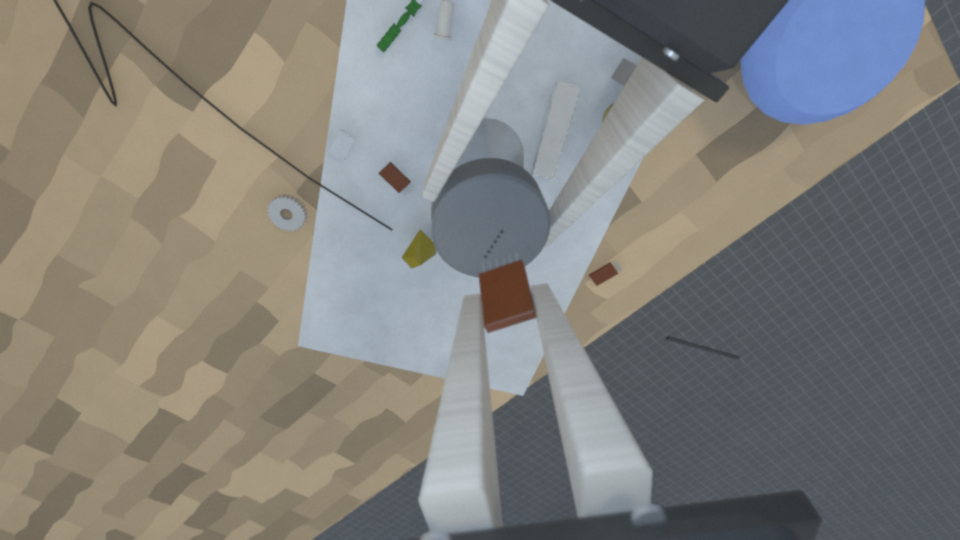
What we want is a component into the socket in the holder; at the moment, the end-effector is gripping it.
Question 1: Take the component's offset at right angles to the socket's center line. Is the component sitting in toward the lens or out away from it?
in

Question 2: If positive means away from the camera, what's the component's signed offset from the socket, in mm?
-1.3 mm

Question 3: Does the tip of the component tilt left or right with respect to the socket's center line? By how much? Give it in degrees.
Right, 2 deg

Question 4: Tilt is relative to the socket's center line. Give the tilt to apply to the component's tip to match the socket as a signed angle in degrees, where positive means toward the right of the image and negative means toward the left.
-2°

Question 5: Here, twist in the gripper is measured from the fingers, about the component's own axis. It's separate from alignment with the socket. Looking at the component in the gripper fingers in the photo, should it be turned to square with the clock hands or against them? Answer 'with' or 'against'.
with

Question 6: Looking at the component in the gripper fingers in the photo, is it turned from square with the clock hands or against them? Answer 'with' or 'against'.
against

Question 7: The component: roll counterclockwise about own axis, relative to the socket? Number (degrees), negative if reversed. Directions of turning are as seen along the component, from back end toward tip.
-40

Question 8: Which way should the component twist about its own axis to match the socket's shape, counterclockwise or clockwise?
Counterclockwise

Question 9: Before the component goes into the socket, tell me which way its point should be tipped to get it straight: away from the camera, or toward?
Away

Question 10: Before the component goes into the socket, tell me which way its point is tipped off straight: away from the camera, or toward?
Toward
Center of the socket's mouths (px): (493,244)
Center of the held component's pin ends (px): (499,258)
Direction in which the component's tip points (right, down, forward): [-0.07, -0.61, 0.79]
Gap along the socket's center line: 11.8 mm
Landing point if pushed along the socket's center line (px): (495,241)
